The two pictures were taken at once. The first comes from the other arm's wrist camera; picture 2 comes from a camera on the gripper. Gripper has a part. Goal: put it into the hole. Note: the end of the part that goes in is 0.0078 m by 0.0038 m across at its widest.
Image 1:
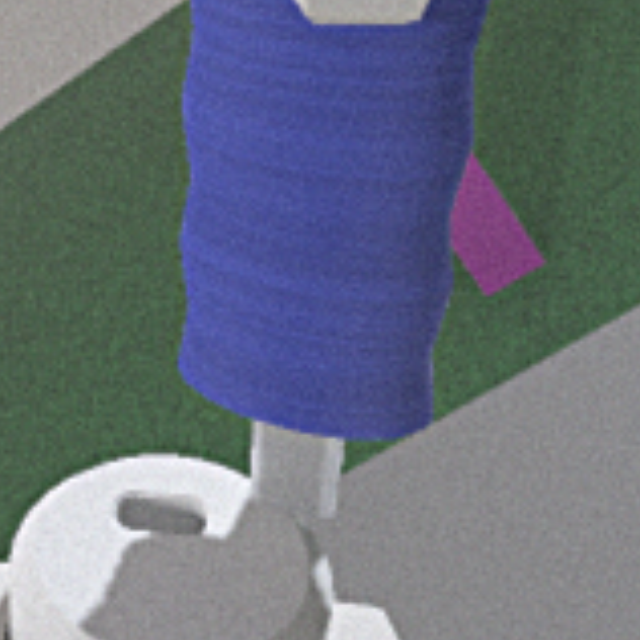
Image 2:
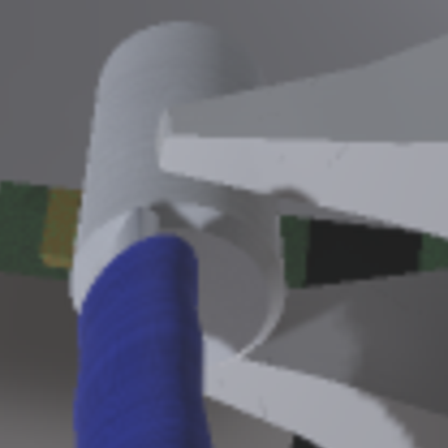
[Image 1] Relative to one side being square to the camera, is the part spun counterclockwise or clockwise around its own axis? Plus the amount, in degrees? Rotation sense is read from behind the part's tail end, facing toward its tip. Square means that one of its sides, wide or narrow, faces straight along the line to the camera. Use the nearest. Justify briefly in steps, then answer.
Across its tip, its midline runs from [251, 487] to [335, 510]
Square to the camera, that would run from [250, 492] to [336, 505]
So it's rolled about 10° clockwise
Answer: clockwise, 10 degrees
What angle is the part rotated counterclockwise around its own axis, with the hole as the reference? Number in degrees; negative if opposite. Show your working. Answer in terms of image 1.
Across its tip, its midline runs from [251, 487] to [335, 510]
Matched to the hole, that would run from [250, 496] to [336, 501]
So it's rolled about 17° clockwise
Answer: -17
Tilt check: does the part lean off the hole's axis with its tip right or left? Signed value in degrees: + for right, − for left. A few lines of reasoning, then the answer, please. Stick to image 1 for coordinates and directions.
Tip at [293, 498]
30 mm back along its center line: [314, 217]
If it were straight, that would be at [327, 208]
The difference has a component of 12.9 px left
At about 12.82 px/mm, that's 12.9 / 12.82 = 1.0 mm
Its tail end leans asin(1.0 / 30) = 2° that way, so its tip points right
Answer: 2
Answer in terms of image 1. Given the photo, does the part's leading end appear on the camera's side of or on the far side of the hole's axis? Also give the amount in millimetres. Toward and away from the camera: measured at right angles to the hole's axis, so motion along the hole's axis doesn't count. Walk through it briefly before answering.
Image 1: tip at [293, 498], hole at [161, 512]
Image 2: tip at [136, 230], hole at [143, 302]
Let g be the gap along the axis, d the offset away from image 1's camera, and s the offset to the right in image 1
s ≈ 11.6 mm
In image 1 it looks 2.2 mm out along the axis: 0.74 g + 0.68 d - 0.05 s = 2.2
In image 2 it looks -1.5 mm across the axis (right is positive): -0.99 d + 0.17 s = -1.5
Solving: g = 0.5 mm, d = 3.5 mm
Answer: far side, 3.5 mm
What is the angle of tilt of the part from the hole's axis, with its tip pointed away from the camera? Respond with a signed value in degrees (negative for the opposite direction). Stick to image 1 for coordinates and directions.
3
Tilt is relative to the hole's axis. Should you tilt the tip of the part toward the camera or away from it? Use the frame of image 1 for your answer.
toward
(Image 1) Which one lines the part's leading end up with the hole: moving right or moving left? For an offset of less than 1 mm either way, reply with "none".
left
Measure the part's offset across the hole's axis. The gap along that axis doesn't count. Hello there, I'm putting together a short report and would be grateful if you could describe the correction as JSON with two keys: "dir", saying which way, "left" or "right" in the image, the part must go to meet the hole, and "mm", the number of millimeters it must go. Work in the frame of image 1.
{"dir": "left", "mm": 11.6}
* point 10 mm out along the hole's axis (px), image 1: [166, 422]
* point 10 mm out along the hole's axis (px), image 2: [140, 355]
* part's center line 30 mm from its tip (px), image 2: [137, 414]
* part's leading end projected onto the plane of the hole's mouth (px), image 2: [136, 227]
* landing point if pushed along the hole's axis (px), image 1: [292, 503]
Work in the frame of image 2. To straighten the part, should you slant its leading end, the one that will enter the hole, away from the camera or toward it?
away
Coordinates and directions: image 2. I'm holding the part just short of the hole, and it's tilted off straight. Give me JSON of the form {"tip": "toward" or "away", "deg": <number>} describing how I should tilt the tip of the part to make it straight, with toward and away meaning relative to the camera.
{"tip": "away", "deg": 2}
